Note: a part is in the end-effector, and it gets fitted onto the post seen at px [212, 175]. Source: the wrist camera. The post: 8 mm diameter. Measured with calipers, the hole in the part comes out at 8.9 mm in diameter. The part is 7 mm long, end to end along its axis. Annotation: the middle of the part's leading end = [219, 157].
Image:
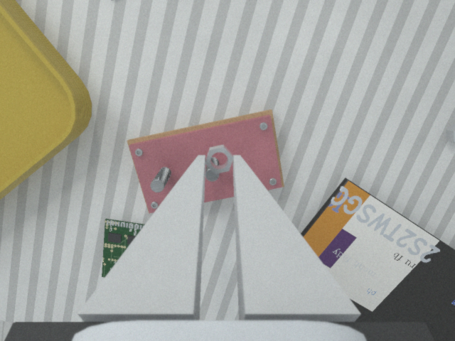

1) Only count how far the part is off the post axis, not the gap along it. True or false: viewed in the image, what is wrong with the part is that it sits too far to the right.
True

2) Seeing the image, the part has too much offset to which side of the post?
The right

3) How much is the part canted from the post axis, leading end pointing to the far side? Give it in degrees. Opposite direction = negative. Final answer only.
0

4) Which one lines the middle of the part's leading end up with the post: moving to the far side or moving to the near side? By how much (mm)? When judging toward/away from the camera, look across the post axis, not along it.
far side, 12.0 mm

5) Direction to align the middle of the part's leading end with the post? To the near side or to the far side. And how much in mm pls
far side, 12.0 mm
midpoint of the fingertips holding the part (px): [219, 158]
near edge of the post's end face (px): [212, 168]
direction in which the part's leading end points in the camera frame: [-0.01, -0.27, 0.96]
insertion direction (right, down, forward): [0.00, -0.28, 0.96]
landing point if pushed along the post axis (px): [219, 154]
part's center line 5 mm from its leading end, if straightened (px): [219, 159]
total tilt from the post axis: 1 deg
